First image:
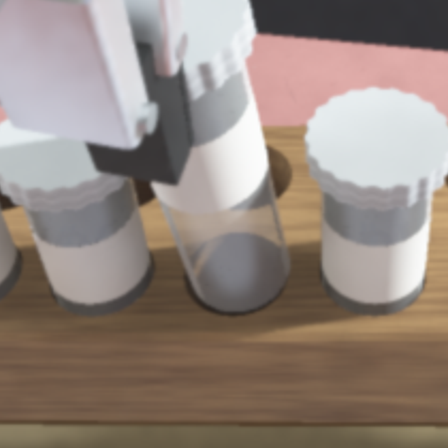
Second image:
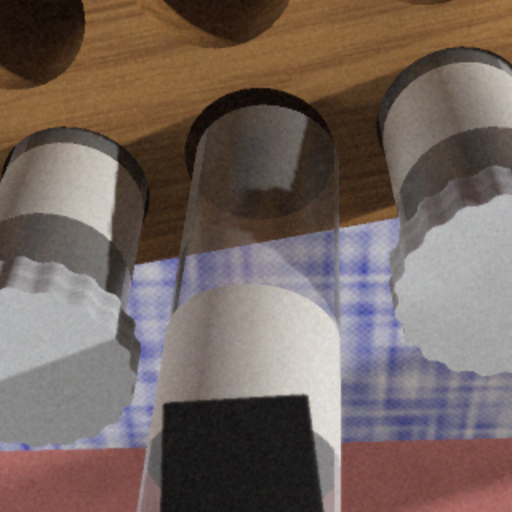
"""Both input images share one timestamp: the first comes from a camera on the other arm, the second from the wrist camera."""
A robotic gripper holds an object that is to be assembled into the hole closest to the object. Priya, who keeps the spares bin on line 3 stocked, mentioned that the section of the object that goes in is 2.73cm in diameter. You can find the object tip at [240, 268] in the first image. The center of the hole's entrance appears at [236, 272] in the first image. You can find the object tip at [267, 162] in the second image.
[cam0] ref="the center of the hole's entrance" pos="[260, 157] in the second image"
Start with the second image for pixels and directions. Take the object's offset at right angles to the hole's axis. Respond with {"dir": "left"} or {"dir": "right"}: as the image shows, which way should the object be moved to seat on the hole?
{"dir": "left"}

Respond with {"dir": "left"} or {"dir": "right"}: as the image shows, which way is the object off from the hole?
{"dir": "right"}

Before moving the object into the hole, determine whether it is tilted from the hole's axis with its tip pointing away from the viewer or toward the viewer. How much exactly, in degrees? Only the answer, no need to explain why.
Toward, 7.4 degrees

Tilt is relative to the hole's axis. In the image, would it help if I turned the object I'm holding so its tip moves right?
No

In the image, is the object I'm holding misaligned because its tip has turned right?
Yes
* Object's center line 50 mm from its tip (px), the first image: [204, 153]
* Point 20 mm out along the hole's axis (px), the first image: [230, 224]
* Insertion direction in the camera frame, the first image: [0.04, 0.73, 0.68]
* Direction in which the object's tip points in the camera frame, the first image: [0.12, 0.65, 0.75]
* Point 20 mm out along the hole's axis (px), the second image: [260, 216]
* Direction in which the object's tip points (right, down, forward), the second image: [0.04, -0.75, 0.67]
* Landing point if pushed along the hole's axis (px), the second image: [267, 157]
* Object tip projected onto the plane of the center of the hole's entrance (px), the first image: [241, 273]

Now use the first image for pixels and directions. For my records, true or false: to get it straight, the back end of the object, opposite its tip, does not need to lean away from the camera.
False
